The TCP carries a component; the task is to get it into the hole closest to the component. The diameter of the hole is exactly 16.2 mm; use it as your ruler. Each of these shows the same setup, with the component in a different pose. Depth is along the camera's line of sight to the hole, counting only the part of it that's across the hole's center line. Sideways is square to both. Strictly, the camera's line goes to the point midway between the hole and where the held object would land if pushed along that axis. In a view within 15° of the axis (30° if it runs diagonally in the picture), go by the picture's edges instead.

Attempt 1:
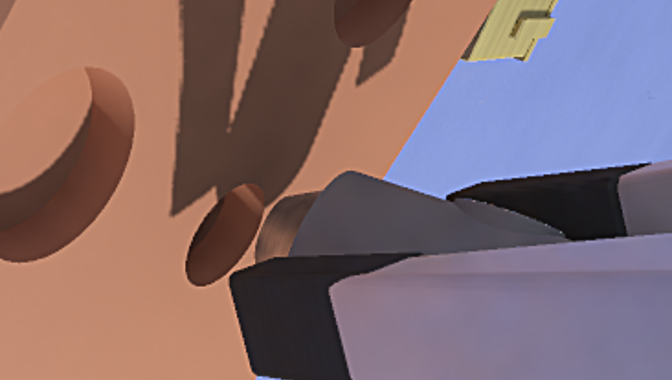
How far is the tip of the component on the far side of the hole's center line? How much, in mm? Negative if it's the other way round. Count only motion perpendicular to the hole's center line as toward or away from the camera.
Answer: 1.8

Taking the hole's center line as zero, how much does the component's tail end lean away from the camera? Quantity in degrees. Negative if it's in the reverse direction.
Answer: 3

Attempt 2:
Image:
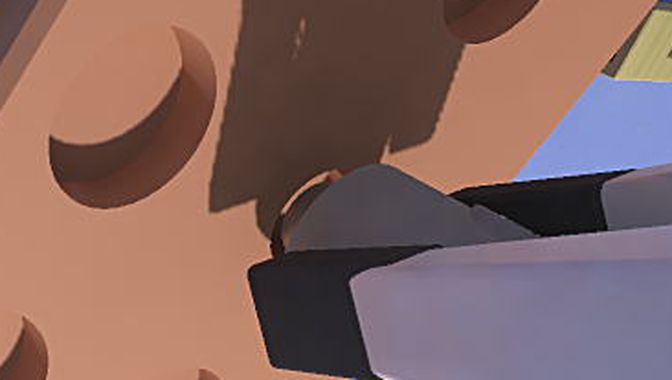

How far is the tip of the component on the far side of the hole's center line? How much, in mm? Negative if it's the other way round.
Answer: -2.4

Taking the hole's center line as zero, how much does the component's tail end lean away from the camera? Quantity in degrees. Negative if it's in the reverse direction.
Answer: -1

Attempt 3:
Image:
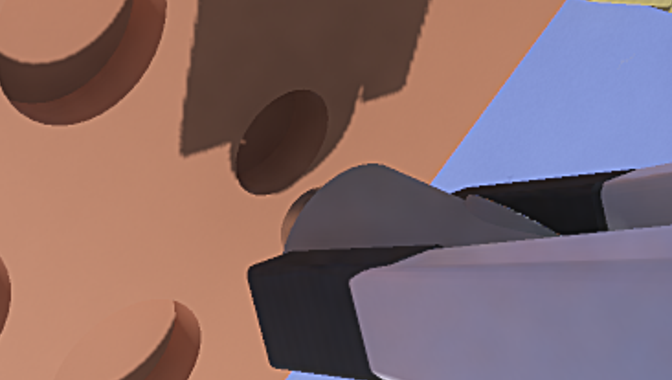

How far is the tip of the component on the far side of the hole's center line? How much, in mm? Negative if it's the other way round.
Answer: 6.3

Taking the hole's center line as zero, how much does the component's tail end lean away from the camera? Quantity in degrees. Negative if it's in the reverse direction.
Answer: -5

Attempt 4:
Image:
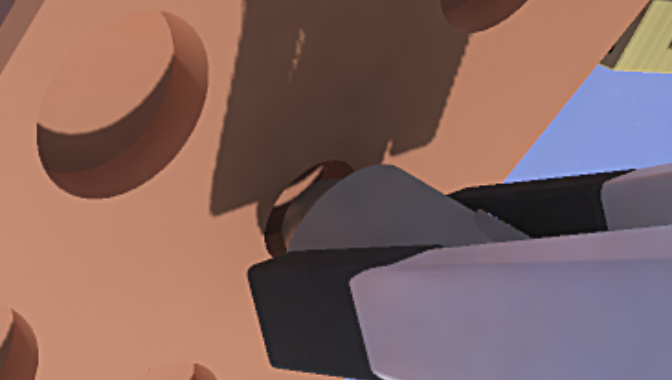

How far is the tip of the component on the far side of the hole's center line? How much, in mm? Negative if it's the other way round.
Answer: 0.0

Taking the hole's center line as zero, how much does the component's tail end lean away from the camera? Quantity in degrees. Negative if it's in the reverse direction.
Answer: 0

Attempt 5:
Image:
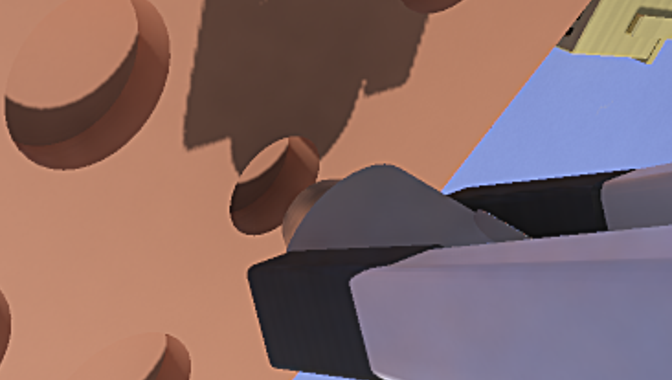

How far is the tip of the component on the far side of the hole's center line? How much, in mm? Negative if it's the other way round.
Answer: 0.0

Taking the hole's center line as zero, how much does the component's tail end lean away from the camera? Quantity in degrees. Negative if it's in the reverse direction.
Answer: 0

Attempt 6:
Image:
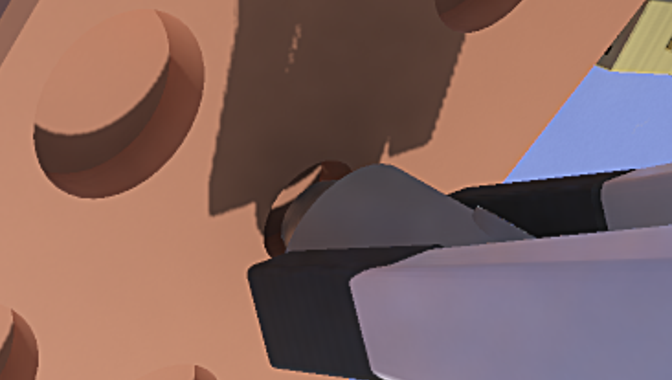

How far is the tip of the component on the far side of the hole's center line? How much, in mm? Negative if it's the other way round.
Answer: -0.1

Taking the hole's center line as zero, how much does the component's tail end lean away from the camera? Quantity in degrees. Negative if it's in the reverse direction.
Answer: 0

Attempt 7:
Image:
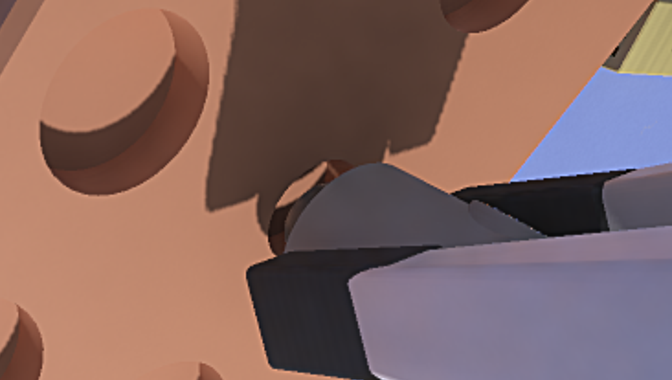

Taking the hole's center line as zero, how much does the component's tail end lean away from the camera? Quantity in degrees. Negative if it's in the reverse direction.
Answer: -4

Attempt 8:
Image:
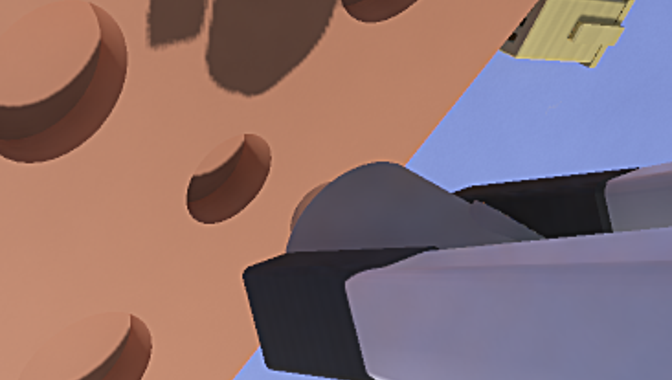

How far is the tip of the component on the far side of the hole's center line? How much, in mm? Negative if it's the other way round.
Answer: -2.2

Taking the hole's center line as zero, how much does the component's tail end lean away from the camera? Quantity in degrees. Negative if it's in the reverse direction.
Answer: -9
